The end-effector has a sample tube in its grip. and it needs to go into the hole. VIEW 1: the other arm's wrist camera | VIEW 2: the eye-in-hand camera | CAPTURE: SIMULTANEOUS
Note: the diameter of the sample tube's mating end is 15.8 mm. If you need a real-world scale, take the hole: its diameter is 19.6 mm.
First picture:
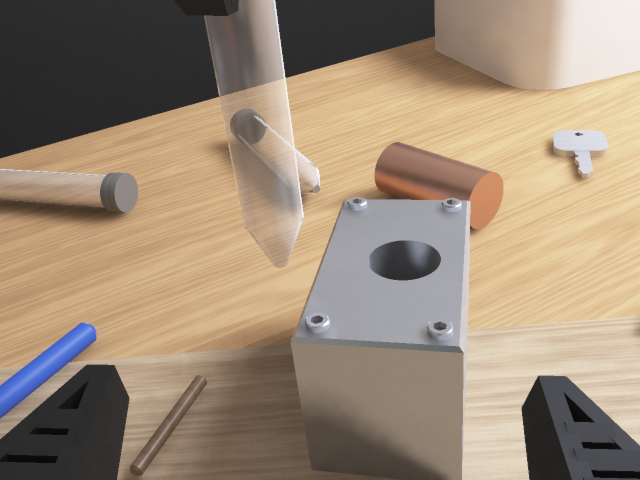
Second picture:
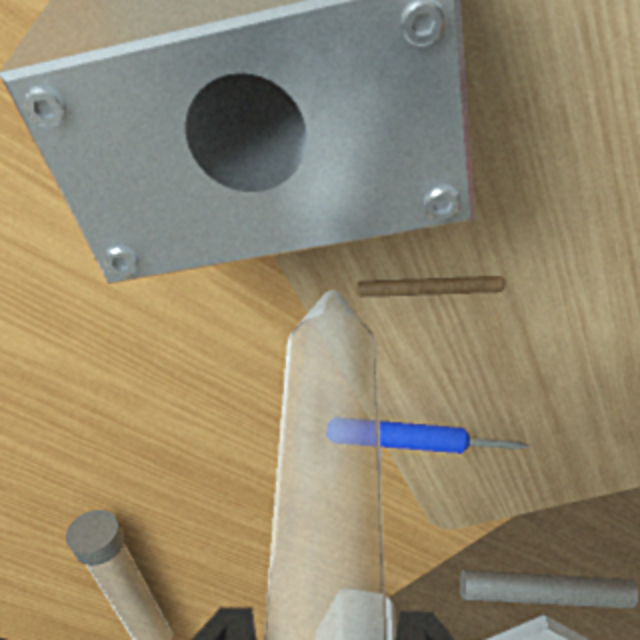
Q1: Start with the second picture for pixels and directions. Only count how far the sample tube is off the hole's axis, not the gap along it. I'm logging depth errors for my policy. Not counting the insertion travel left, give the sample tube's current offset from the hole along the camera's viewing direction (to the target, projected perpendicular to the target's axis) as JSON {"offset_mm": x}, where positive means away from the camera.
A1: {"offset_mm": 28}

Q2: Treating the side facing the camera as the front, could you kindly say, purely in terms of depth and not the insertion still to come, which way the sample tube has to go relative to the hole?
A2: Toward the front

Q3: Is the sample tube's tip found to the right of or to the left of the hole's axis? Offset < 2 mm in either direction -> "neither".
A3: right

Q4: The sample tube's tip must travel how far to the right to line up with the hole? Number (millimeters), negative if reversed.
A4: -17
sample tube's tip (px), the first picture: (280, 263)
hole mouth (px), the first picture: (404, 259)
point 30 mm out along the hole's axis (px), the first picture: (399, 158)
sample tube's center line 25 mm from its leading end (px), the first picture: (267, 181)
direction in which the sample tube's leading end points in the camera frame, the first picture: [0.10, 0.85, 0.52]
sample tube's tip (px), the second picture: (333, 298)
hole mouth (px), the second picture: (246, 136)
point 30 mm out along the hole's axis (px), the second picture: (226, 244)
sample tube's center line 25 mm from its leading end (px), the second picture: (331, 392)
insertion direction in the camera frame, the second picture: [0.03, -0.76, 0.65]
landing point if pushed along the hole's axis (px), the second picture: (333, 291)
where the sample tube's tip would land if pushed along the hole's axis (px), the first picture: (281, 271)
